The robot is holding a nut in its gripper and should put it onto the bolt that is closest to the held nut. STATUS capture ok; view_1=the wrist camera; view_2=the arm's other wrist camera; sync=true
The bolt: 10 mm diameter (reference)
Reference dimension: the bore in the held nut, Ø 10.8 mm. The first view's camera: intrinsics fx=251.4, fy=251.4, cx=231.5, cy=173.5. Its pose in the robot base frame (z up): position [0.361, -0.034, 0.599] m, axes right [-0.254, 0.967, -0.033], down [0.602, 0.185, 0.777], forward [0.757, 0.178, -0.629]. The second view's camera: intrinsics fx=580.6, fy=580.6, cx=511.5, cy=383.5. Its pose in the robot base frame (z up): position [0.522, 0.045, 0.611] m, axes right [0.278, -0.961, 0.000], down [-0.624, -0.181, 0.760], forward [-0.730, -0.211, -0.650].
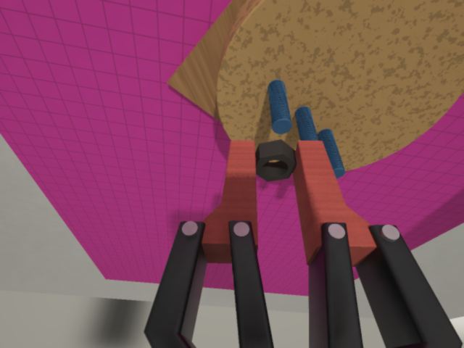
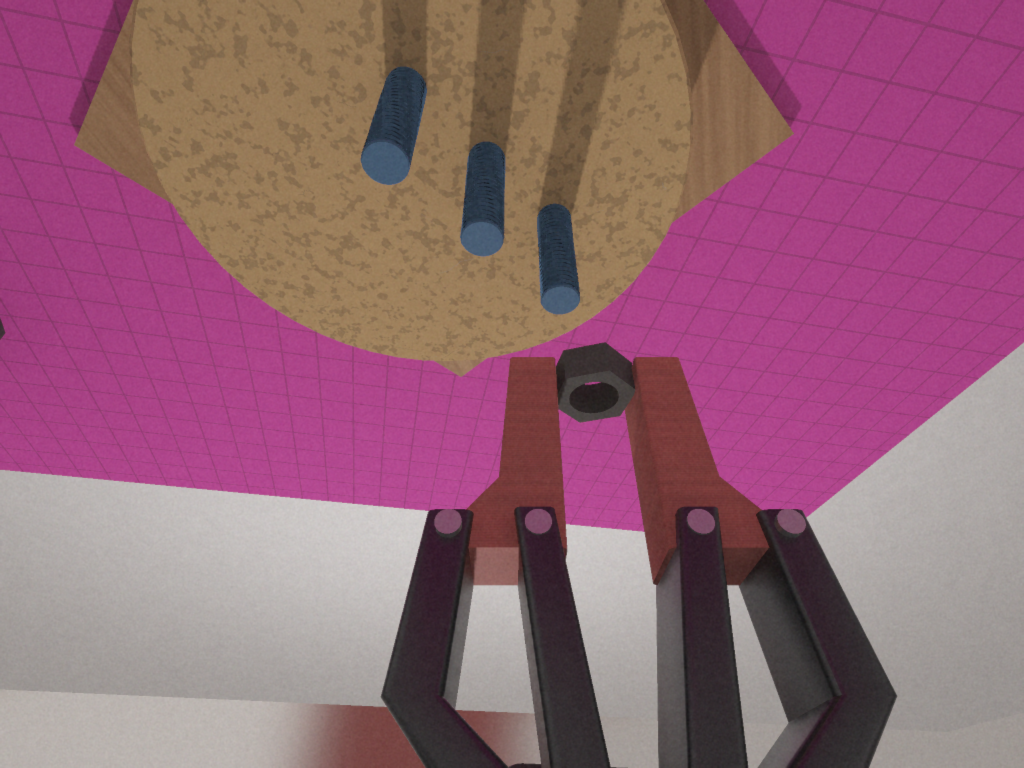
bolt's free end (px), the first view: [281, 127]
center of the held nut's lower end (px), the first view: [273, 153]
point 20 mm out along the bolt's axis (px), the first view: [286, 157]
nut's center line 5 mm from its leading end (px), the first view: [274, 162]
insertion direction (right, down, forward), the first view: [0.03, -0.78, 0.63]
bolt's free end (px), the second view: [560, 300]
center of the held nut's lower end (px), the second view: [590, 369]
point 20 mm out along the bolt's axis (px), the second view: [565, 360]
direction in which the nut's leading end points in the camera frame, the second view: [0.00, -0.76, 0.65]
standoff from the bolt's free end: 20.4 mm
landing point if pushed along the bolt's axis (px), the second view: [583, 308]
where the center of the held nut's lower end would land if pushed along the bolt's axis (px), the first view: [270, 123]
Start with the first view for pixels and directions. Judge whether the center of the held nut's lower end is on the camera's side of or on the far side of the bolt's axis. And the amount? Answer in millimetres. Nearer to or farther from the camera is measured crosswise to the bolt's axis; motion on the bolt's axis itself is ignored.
3.5 mm to the camera's side
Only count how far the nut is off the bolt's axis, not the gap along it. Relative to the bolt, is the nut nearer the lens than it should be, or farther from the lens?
Nearer
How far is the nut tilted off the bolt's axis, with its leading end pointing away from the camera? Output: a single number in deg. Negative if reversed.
0
